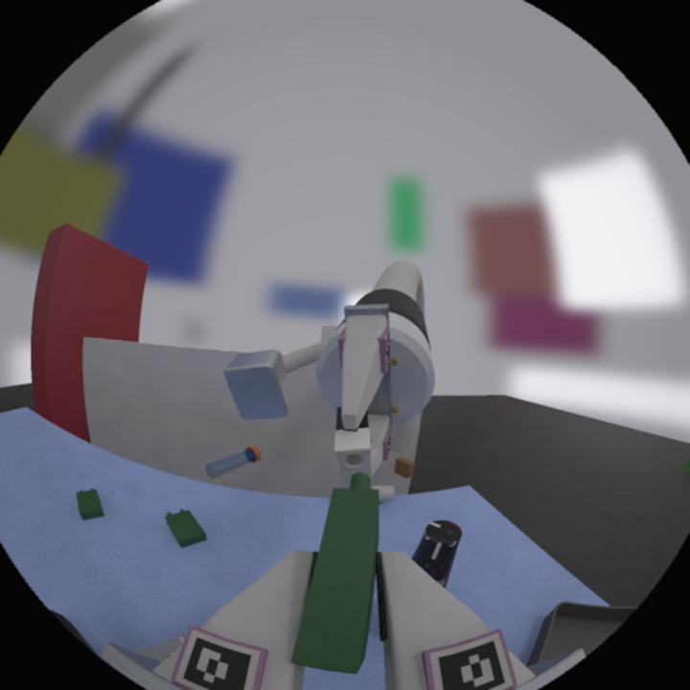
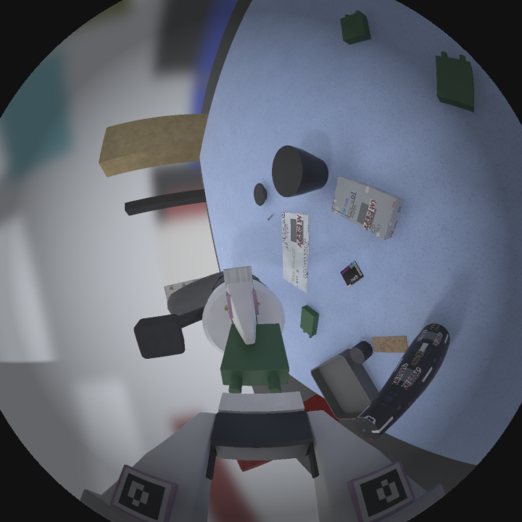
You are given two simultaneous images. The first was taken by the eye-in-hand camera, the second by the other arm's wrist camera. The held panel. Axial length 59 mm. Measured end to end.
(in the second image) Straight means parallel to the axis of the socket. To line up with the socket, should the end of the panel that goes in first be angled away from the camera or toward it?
toward

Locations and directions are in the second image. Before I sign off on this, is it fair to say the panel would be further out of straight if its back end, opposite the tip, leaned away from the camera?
No

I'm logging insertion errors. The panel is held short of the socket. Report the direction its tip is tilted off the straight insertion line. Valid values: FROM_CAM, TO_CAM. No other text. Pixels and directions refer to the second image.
FROM_CAM

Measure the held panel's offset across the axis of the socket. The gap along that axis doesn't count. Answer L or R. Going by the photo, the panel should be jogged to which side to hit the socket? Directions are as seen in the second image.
R

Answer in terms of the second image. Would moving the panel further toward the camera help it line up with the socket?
Yes
